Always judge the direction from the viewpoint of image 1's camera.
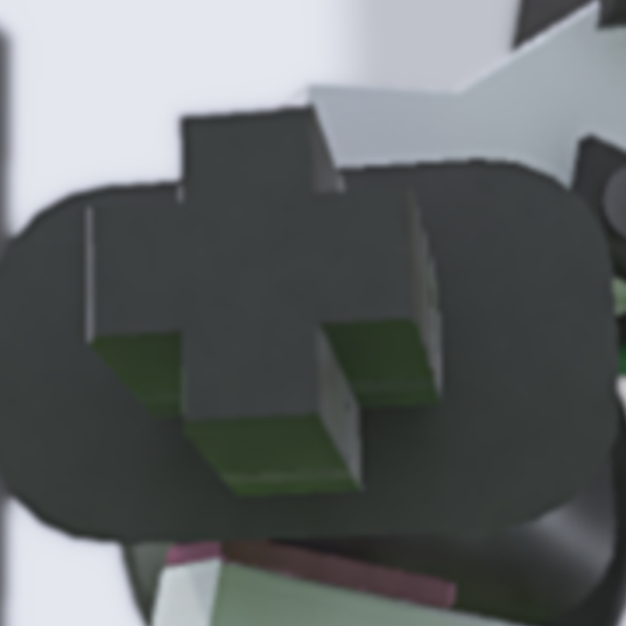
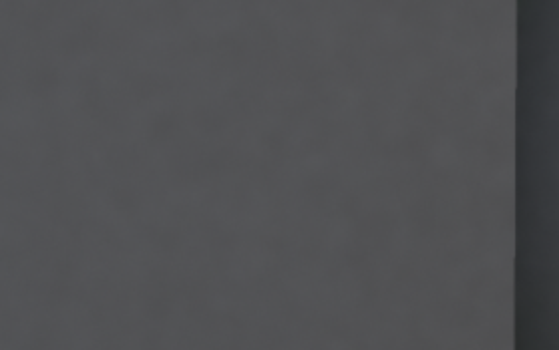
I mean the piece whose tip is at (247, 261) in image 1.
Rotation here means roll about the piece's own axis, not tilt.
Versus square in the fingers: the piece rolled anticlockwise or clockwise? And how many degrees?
Anticlockwise, 12 deg
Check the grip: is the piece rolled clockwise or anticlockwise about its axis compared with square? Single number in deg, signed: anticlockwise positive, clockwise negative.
+12
